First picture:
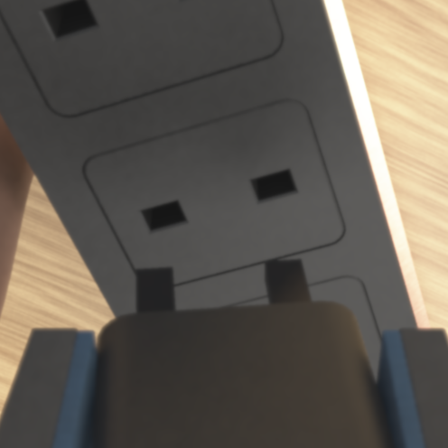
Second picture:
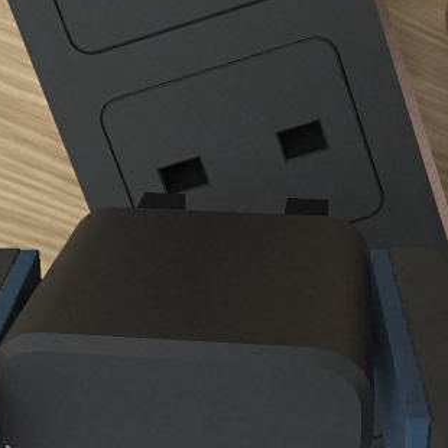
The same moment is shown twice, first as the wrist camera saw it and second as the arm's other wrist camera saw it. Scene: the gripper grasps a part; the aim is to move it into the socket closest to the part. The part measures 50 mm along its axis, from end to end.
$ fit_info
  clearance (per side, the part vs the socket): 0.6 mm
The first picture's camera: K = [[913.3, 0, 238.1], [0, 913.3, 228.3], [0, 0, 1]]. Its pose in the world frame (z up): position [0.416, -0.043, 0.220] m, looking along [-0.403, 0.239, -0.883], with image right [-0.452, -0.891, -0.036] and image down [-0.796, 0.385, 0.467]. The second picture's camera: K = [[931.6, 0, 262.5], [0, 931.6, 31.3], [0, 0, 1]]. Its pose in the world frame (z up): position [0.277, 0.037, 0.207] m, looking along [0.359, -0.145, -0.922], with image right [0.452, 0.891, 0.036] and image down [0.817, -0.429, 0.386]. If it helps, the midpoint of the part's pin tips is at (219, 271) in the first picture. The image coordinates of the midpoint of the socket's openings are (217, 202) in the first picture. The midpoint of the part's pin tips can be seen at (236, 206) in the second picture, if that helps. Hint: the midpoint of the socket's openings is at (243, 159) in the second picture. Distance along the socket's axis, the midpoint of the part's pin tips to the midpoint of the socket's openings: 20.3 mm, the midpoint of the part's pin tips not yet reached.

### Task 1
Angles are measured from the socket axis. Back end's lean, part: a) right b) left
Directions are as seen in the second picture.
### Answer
b
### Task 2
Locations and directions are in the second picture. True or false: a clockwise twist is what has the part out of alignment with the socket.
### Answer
True
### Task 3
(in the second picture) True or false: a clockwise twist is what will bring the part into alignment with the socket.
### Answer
False
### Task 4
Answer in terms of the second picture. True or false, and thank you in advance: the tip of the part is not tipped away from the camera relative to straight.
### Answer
True
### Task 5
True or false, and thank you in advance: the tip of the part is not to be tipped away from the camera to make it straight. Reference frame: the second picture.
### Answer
False
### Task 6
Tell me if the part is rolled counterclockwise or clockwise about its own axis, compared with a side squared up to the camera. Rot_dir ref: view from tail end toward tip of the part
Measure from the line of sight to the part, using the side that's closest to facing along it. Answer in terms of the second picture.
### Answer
Counterclockwise
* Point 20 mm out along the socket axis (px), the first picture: (217, 270)
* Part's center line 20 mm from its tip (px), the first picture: (229, 351)
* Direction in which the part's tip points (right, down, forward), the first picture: [-0.10, -0.59, 0.80]
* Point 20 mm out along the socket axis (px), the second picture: (237, 205)
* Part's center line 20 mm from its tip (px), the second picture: (217, 270)
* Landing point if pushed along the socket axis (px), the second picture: (242, 159)
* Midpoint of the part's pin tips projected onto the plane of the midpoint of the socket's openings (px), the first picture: (218, 201)
